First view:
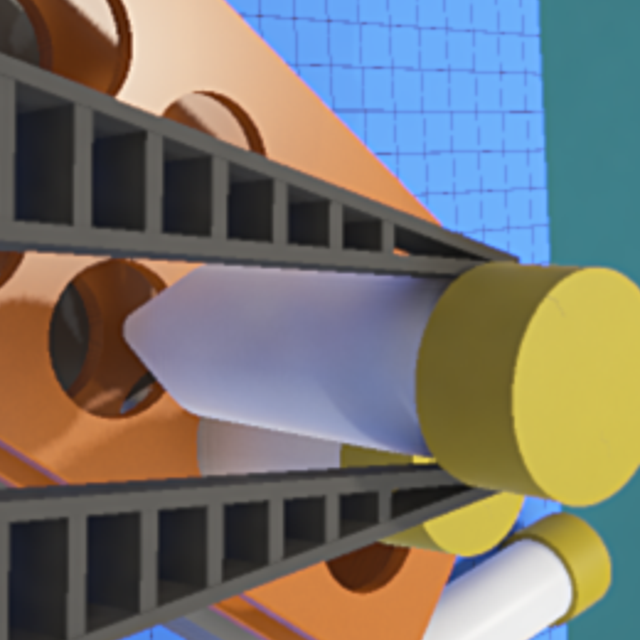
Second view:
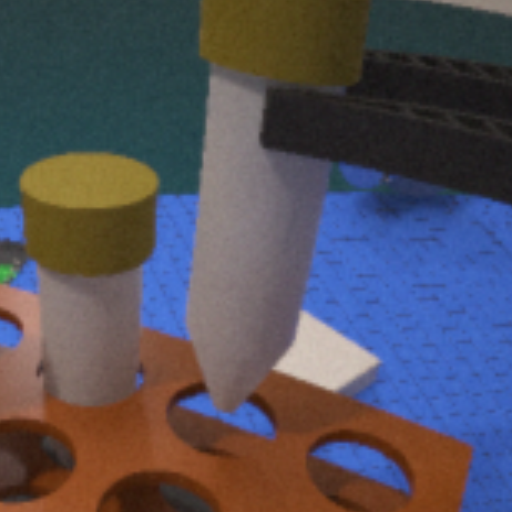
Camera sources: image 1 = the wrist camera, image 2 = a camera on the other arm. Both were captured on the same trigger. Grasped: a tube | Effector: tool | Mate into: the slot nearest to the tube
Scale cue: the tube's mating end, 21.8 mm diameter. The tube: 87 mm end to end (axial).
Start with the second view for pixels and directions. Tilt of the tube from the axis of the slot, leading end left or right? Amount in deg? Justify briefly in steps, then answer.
Leading end at (225, 404)
50 mm back along its center line: (263, 182)
If it were straight, that would be at (256, 187)
The difference has a component of 7.3 px right
At about 5.82 px/mm, that's 7.3 / 5.82 = 1.3 mm
Its rear end leans asin(1.3 / 50) = 1° that way, so its leading end points left
So: left, 1 degree

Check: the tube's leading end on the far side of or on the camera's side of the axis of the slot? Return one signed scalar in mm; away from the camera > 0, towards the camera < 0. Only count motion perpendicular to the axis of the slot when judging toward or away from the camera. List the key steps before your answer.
The second view: leading end at (225, 404), slot at (222, 417)
The first view: leading end at (139, 329), slot at (118, 338)
Let g be the gap along the axis, d the offset away from the second view's camera, and s the offset to the right in the second view
s ≈ 0.3 mm
In the second view it looks 2.7 mm out along the axis: 0.75 g + 0.66 d = 2.7
In the first view it looks -1.6 mm across the axis (down is positive): 0.97 d - 0.25 s = -1.6
Solving: g = 5.0 mm, d = -1.6 mm
So: -1.6

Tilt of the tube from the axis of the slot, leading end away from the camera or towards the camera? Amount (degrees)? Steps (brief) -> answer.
If it were straight, the tube would be seen about 49° from end-on
It's seen about 53° from end-on
Its rear end leans 53 - 49 = 4° away from the camera, so its leading end points towards the camera
So: towards, 4 degrees
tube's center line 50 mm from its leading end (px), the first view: (366, 358)
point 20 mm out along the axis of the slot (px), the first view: (202, 343)
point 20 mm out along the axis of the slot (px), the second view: (233, 343)
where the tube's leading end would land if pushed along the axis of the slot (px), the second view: (222, 421)
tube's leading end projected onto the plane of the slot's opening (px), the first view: (119, 328)

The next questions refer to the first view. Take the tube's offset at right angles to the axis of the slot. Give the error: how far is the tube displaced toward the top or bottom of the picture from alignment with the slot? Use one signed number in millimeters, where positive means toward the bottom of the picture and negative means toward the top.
-1.6 mm
